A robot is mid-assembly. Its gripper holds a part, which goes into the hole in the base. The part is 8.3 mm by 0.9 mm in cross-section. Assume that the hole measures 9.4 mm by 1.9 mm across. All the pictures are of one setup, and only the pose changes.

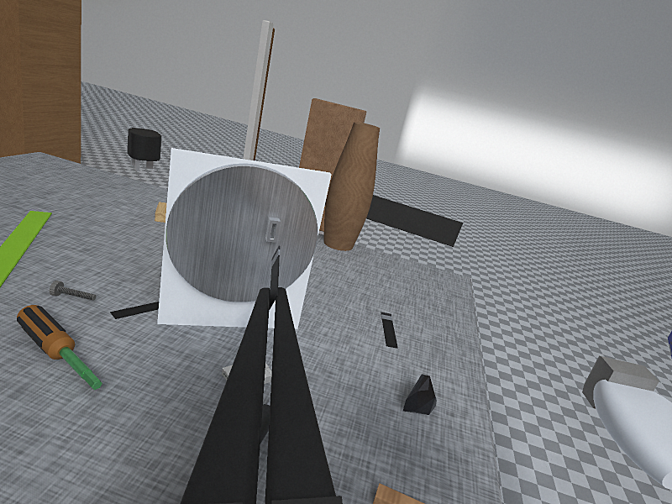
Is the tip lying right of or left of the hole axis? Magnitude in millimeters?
Left, 2 mm

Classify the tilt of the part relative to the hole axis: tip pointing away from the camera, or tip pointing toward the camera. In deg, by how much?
Toward, 0.1°

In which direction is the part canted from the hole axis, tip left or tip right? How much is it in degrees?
Right, 10.2°

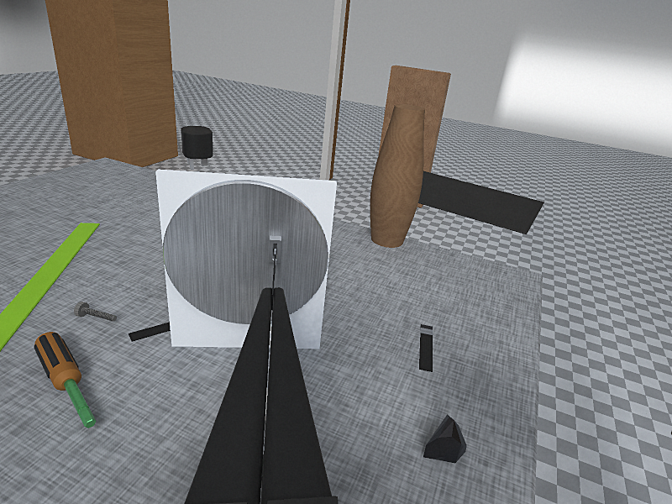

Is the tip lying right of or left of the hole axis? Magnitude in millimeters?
0 mm

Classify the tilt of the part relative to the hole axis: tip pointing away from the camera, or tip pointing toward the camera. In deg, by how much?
0.0°

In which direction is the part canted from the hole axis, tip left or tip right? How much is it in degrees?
0.0°

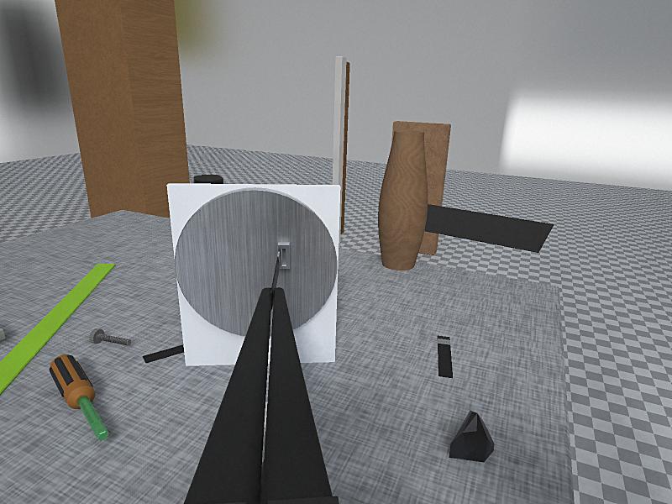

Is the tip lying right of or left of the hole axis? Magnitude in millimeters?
Left, 2 mm

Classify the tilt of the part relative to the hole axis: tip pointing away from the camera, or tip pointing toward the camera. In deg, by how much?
Toward, 5.1°

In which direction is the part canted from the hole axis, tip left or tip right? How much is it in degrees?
Right, 2.4°

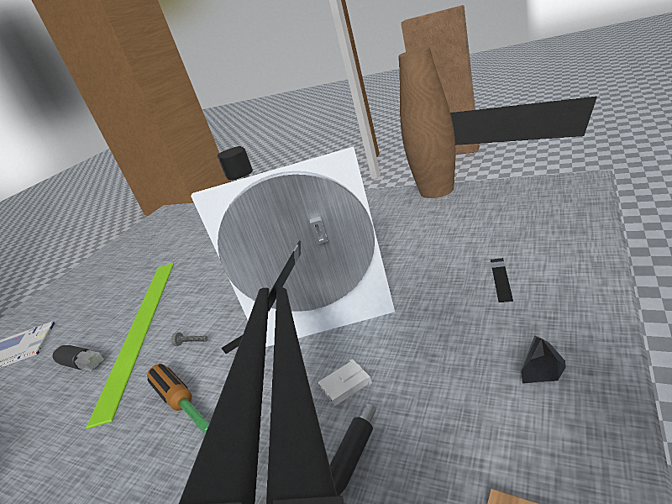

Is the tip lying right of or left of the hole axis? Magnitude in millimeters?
Left, 11 mm

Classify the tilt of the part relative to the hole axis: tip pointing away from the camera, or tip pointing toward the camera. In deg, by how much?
Toward, 4.9°

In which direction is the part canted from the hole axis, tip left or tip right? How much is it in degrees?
Right, 19.0°

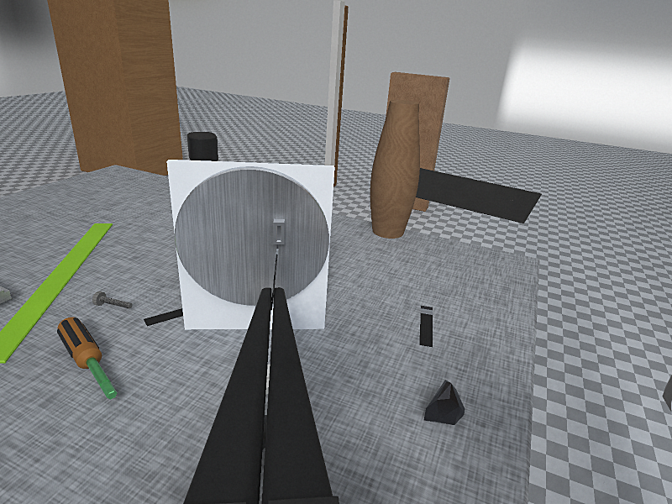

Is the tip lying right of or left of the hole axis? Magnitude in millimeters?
Left, 1 mm

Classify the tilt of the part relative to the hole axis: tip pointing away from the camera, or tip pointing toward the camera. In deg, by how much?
Toward, 1.5°

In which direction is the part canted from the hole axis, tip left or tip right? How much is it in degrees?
Right, 0.9°

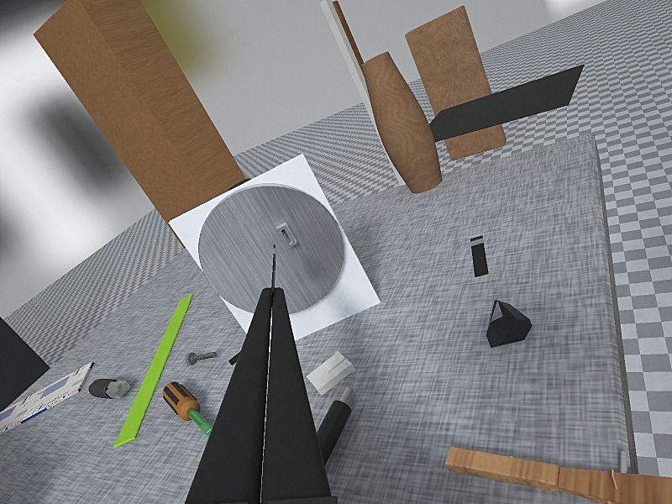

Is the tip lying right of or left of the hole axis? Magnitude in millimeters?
Left, 5 mm

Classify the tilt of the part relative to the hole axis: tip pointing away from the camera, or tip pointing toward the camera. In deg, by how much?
Toward, 3.9°

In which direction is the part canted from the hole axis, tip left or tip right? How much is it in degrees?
Left, 2.7°
